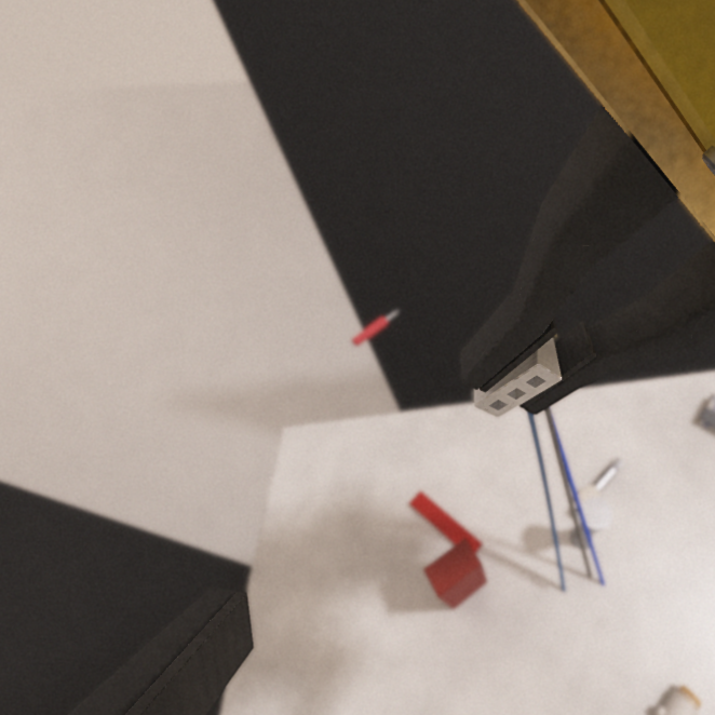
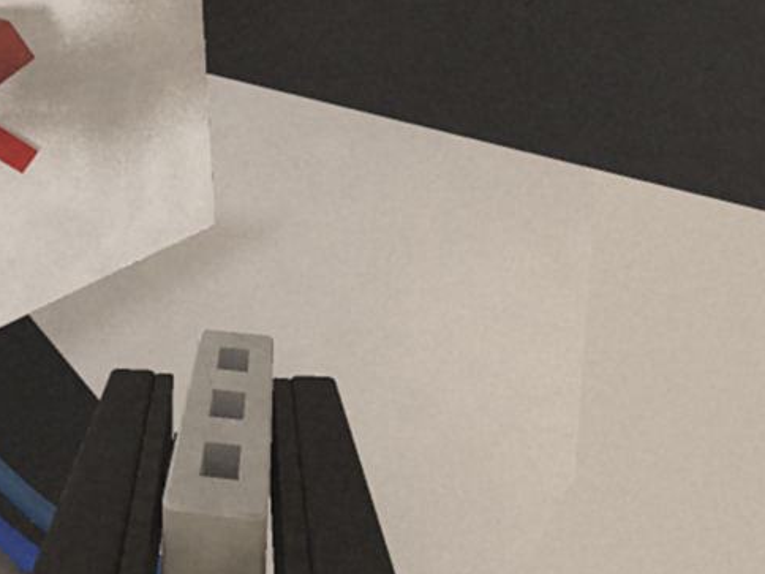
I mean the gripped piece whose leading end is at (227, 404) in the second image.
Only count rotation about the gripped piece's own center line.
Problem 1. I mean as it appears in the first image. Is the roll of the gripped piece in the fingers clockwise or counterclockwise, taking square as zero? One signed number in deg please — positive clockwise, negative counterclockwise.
5
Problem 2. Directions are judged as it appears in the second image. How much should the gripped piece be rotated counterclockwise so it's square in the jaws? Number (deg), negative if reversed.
5
